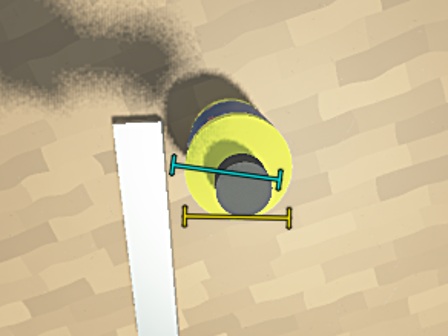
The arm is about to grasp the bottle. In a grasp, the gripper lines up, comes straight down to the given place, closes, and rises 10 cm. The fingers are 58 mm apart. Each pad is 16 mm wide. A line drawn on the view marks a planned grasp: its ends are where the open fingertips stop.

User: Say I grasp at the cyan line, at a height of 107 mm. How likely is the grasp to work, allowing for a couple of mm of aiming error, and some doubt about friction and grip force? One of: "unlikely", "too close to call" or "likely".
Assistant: likely
